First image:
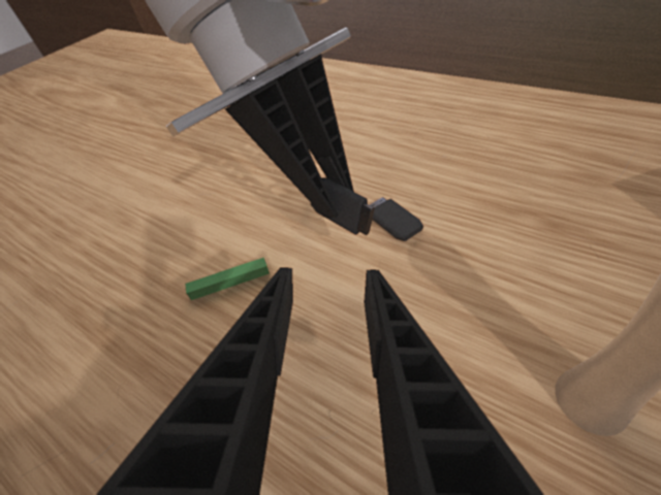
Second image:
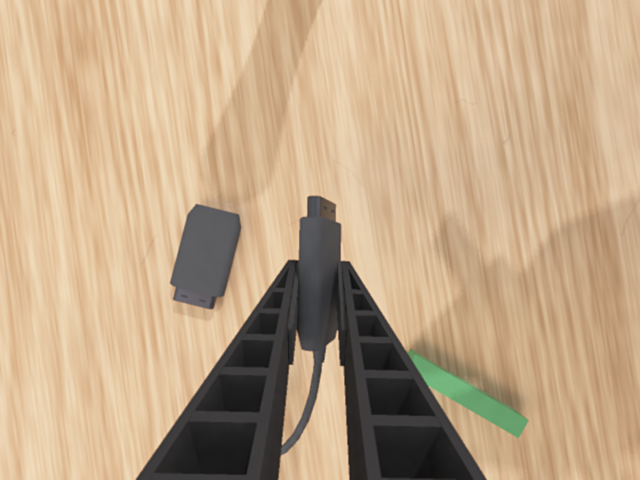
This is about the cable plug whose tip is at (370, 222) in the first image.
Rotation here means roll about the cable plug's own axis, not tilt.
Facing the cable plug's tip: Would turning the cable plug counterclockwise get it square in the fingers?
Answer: Yes

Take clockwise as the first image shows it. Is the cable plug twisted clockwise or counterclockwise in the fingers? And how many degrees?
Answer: 19° clockwise

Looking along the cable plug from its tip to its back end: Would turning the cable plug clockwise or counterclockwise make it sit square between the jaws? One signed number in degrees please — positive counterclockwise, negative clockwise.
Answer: 19
